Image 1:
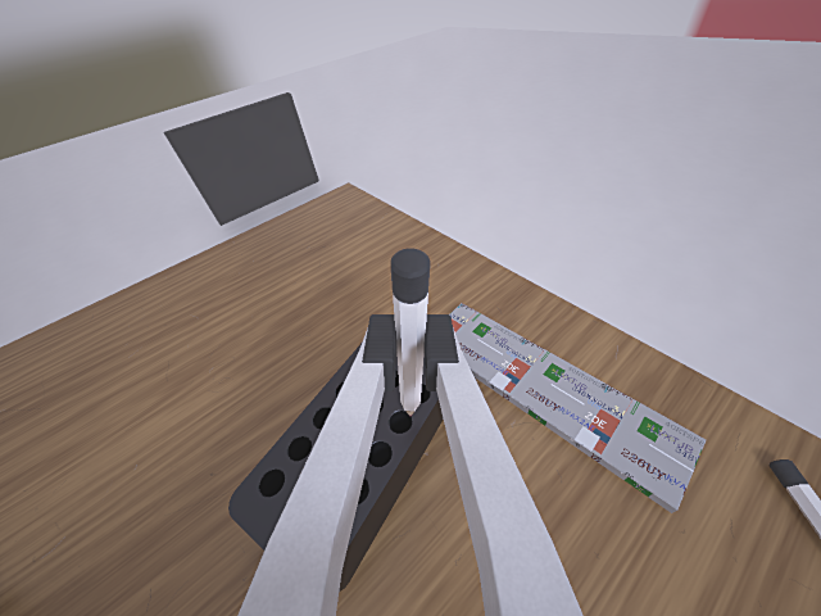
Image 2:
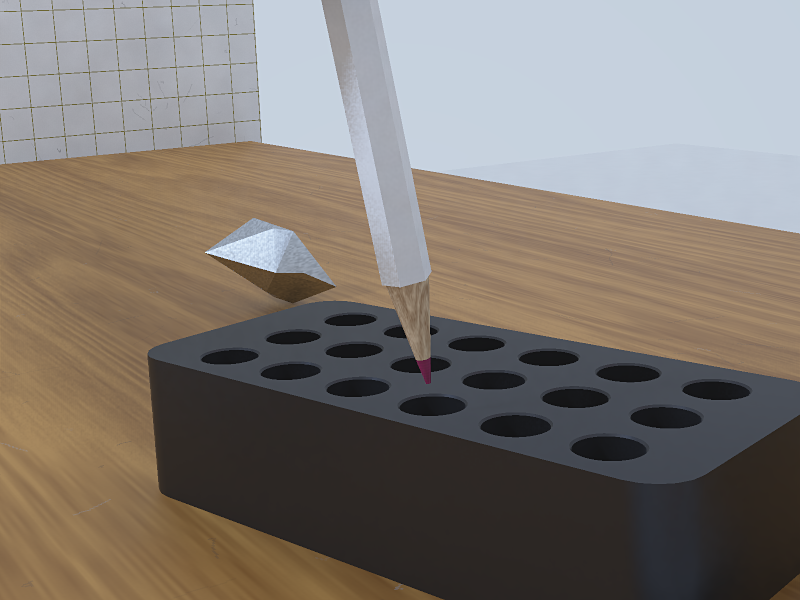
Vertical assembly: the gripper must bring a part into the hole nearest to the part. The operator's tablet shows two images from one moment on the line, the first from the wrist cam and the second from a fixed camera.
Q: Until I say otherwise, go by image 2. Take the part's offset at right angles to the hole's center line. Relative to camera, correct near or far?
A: Far

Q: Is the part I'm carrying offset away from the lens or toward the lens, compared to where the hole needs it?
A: It's offset toward the lens.

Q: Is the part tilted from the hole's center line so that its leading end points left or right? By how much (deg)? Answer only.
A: 9 degrees right

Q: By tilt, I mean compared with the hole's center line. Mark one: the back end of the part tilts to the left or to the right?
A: left

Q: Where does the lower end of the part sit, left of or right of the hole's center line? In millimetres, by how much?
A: 0.7 mm left

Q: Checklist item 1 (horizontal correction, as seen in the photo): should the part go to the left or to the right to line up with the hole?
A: Right

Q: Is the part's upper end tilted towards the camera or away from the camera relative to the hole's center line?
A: towards

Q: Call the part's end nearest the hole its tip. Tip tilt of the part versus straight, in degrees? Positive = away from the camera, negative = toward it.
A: +5°

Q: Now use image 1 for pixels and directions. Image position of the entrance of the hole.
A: (400, 421)

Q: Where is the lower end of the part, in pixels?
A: (410, 415)

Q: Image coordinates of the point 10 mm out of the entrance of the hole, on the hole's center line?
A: (398, 414)

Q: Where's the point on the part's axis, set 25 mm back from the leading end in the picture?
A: (410, 401)

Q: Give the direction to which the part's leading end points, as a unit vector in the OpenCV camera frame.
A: [0.00, 0.57, 0.82]

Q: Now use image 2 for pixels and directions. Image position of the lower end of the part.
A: (428, 383)

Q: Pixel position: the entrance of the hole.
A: (432, 404)

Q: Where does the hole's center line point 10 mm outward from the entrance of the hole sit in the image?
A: (431, 359)

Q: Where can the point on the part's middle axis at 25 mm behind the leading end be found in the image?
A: (404, 269)

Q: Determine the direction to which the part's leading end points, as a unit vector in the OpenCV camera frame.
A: [0.19, 0.93, 0.31]

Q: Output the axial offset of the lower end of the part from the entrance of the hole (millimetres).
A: 6.9

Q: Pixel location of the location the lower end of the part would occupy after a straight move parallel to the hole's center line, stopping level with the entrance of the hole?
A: (429, 414)

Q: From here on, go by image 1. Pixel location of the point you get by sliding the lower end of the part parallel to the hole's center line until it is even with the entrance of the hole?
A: (411, 420)

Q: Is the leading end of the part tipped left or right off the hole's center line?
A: left

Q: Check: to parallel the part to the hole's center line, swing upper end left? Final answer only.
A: yes
